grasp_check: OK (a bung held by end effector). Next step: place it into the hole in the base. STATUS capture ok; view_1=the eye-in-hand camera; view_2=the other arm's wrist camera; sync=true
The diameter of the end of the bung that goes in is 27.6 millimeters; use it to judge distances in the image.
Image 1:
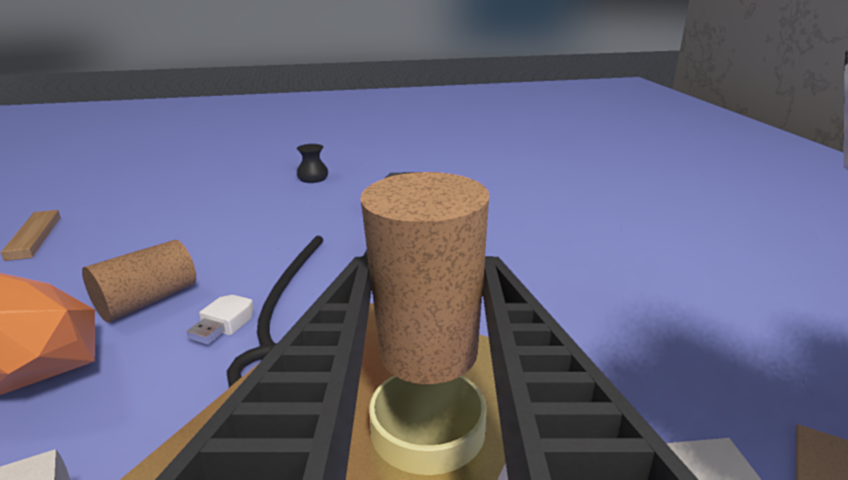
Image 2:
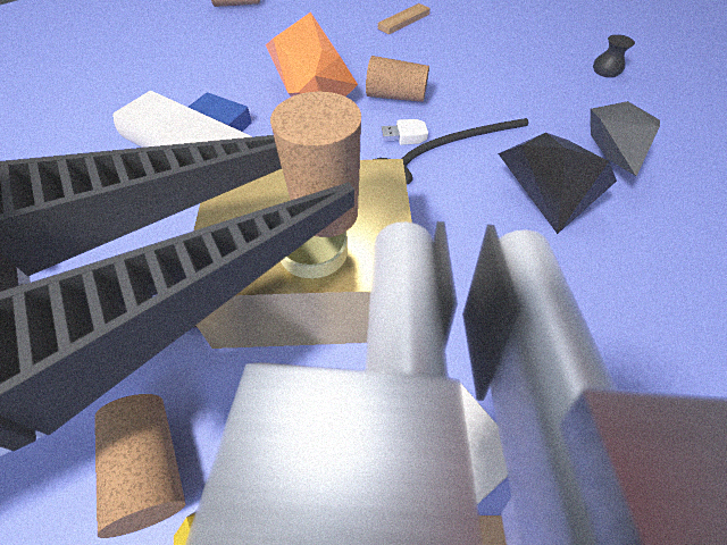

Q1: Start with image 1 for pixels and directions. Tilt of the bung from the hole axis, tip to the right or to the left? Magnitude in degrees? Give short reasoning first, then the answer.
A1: Tip at (428, 351)
30 mm back along its center line: (426, 250)
If it were straight, that would be at (429, 250)
The difference has a component of 2.9 px to the left
At about 4.17 px/mm, that's 2.9 / 4.17 = 0.7 mm
Its rear end leans asin(0.7 / 30) = 1° that way, so its tip points to the right
Final answer: Right, 1 deg
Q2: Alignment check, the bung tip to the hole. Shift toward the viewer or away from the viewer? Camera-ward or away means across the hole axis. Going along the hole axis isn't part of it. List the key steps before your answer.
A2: Image 1: tip at (428, 351), hole at (427, 404)
Image 2: tip at (326, 213), hole at (311, 237)
Let g be the gap along the axis, d the offset away from image 1's camera, and s the offset to the right in image 1
s ≈ 0.2 mm
In image 1 it looks 13.5 mm out along the axis: 0.73 g + 0.68 d = 13.5
In image 2 it looks 7.4 mm across the axis (right is positive): 0.95 d + 0.32 s = 7.4
Solving: g = 11.3 mm, d = 7.7 mm
Final answer: Toward
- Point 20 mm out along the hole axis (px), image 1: (428, 342)
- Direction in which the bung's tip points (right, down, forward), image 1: [0.02, 0.89, 0.46]
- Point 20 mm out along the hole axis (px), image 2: (306, 204)
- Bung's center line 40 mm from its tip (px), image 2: (317, 128)
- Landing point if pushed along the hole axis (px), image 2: (328, 231)
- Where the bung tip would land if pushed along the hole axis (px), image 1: (428, 384)
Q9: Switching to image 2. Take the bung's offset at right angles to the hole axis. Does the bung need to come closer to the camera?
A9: Yes.
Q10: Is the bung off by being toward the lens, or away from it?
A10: Away from the lens, 2.5 mm.
